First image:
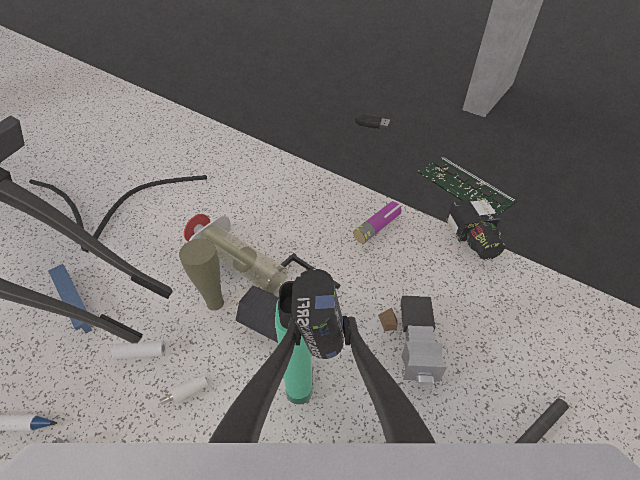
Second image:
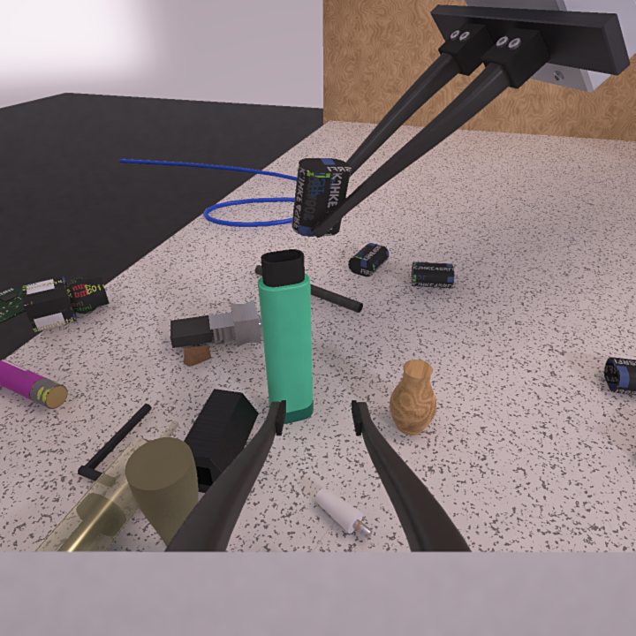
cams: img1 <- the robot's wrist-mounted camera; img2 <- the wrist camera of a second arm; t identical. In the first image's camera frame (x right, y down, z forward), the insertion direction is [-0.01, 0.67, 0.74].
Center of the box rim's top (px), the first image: (291, 297)
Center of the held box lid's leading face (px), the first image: (325, 332)
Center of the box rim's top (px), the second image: (282, 256)
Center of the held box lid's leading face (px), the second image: (315, 227)
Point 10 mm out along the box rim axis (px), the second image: (281, 235)
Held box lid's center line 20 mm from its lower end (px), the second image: (321, 189)
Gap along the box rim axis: 4.0 mm
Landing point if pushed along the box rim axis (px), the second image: (315, 235)
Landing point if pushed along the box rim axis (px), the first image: (325, 337)
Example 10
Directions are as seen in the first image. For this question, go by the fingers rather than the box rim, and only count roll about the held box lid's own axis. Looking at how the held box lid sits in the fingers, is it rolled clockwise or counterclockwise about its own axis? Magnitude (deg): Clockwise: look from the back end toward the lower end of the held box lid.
0°
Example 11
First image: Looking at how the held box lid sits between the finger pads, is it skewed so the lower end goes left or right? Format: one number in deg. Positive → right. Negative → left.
9
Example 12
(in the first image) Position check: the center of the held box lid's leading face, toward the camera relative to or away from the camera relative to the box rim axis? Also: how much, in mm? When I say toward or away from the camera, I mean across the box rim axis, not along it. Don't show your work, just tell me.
21.5 mm toward
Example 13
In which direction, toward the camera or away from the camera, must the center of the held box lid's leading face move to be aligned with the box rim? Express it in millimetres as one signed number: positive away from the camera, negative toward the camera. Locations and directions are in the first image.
21.5
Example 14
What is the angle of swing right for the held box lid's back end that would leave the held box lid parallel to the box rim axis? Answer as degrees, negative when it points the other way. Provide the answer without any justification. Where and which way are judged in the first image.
9
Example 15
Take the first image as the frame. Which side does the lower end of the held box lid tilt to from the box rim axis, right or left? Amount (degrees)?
9° right
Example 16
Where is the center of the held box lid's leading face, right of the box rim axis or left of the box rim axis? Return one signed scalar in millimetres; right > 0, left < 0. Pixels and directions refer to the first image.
14.4
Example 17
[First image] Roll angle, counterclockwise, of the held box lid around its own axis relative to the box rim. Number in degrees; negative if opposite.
0
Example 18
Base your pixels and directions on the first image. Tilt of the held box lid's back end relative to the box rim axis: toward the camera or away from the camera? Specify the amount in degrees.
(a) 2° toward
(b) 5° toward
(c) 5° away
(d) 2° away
b
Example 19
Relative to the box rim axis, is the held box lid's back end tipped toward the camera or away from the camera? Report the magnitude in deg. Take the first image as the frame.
5° toward
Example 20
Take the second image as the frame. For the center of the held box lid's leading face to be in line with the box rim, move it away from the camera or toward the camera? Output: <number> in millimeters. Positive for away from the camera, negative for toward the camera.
-20.4
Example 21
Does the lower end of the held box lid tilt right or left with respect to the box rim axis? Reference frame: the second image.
Left
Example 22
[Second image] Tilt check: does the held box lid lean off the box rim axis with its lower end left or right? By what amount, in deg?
8° left
